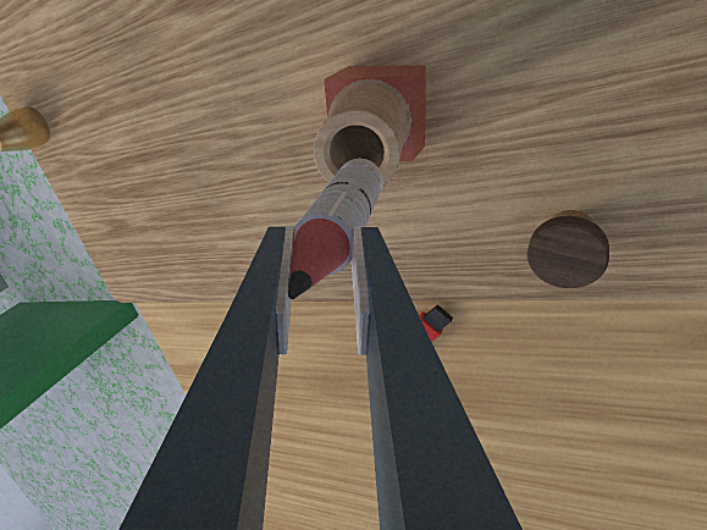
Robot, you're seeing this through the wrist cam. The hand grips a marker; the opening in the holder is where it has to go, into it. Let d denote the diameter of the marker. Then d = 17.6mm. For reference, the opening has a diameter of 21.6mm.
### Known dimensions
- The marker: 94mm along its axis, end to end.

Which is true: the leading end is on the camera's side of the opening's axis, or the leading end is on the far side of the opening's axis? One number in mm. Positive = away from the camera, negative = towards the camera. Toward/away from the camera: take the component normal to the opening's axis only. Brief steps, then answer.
Leading end at [360, 180], opening at [355, 154]
Gap along the axis ≈ 8.4 mm
Pushed straight in, it lands at [363, 172]
Its miss has a component of 14.5 px away from the camera
Scale that way ≈ 2.41 px/mm
Offset = 14.5 / 2.41 = 6.0 mm
Answer: 6.0

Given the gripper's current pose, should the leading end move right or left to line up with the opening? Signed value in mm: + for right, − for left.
-5.3

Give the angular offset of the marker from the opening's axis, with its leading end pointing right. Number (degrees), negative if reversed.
4

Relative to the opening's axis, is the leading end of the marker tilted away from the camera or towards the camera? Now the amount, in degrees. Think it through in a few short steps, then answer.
Leading end at [360, 180]
50 mm back along its center line: [333, 225]
If it were straight, that would be at [337, 246]
The difference has a component of 17.0 px towards the camera
At about 2.91 px/mm, that's 17.0 / 2.91 = 5.8 mm
Its back end leans asin(5.8 / 50) = 7° that way, so its leading end points away from the camera
Answer: 7 degrees away

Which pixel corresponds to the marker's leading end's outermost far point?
[353, 198]

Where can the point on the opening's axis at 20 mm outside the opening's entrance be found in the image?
[347, 173]

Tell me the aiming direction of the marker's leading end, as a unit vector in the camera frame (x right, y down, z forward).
[0.22, -0.40, 0.89]
